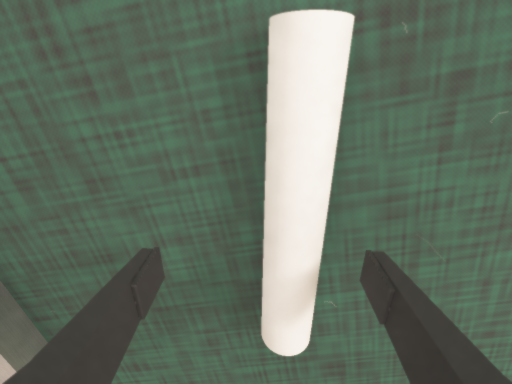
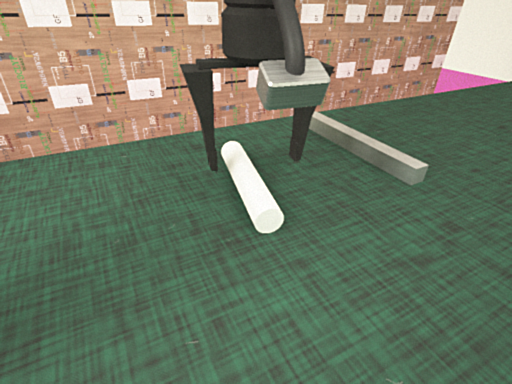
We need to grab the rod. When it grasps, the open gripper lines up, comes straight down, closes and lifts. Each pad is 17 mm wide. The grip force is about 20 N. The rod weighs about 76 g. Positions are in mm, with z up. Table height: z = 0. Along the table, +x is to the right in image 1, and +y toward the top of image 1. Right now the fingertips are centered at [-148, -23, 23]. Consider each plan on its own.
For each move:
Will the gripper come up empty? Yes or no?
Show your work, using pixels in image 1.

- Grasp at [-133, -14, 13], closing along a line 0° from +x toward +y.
Open fingertips: [199, 233] and [390, 235]
Their height above the table: 13 mm
Way in: clear.
The fingers overlap it by 14 mm from their tips.
Width at the pads: 26 mm
Once gripped, the pads press on it head-on.
Weight: about 76 g
Center of mass: [294, 217], 10 mm horizontally from the middle of where it's gripped
The pads can hold that.
Answer: No

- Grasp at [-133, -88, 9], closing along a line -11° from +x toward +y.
Open fingertips: [213, 325] and [358, 348]
Their height above the table: 9 mm
Way in: clear.
The fingers overlap it by 17 mm from their tips.
They only catch its edge, so the first finger pushes it aside.
Answer: Yes
